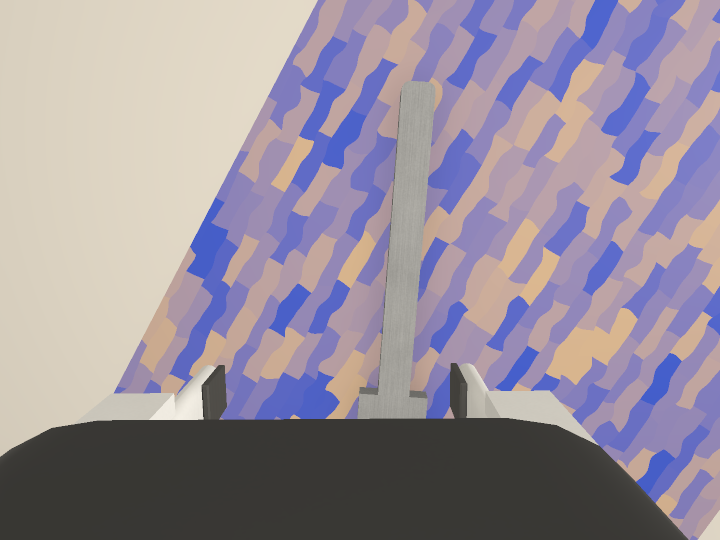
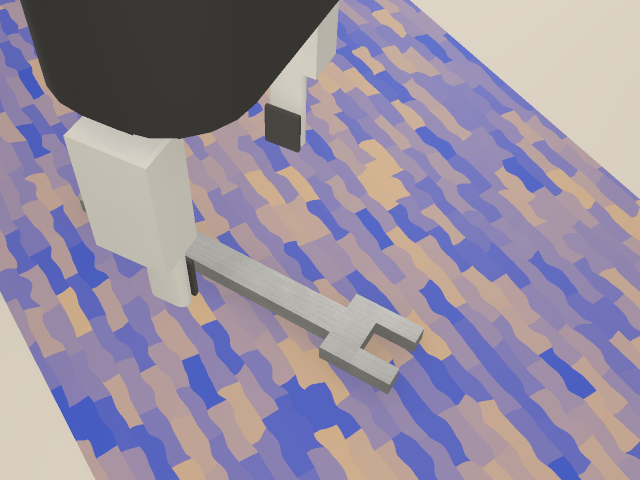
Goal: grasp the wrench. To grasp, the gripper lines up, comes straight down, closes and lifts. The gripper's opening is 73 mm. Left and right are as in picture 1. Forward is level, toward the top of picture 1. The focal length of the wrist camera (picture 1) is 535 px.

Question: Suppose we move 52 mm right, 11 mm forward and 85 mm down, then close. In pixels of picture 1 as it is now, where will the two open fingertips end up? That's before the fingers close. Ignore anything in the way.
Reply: (378, 298) and (531, 297)

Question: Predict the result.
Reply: It's held firmly, and lifts cleanly.
